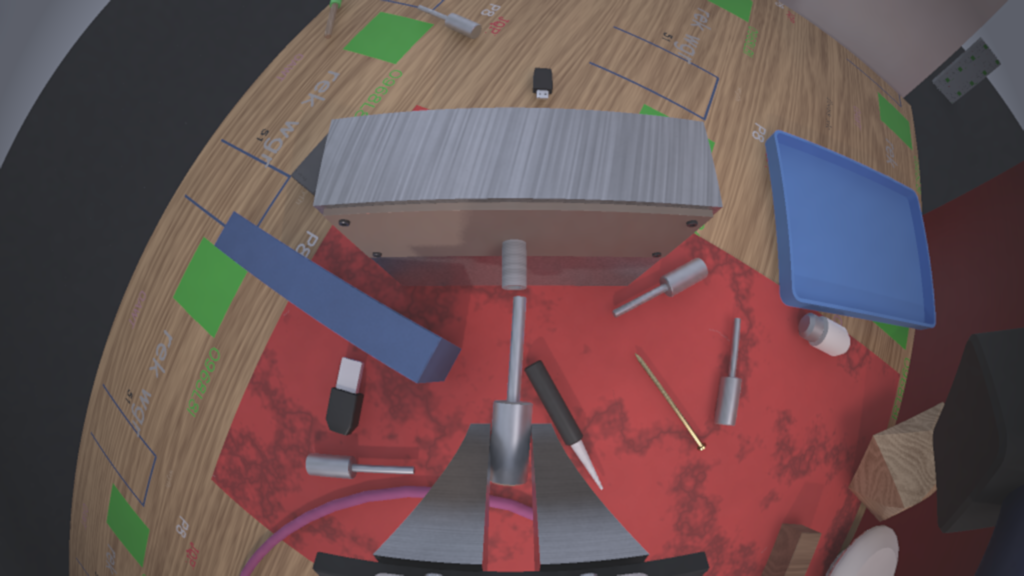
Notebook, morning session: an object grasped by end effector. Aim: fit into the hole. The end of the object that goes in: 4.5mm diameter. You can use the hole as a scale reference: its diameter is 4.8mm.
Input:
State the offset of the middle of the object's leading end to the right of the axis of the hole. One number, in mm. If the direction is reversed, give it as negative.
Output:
2.0

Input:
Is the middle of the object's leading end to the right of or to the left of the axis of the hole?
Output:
right

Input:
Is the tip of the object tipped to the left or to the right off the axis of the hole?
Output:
right

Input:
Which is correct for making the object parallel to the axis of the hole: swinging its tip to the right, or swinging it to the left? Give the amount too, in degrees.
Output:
left, 4°

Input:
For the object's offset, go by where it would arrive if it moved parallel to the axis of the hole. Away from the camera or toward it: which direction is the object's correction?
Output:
Away from the camera.

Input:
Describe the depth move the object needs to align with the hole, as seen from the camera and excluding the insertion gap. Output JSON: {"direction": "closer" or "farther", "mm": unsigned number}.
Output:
{"direction": "farther", "mm": 2.8}
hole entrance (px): (514, 287)
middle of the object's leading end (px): (520, 297)
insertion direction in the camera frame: [0.00, -0.98, 0.21]

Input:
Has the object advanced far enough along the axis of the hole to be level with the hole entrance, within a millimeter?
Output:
no
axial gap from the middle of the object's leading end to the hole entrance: 4.1 mm
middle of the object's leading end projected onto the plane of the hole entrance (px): (519, 285)
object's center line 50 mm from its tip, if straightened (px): (520, 442)
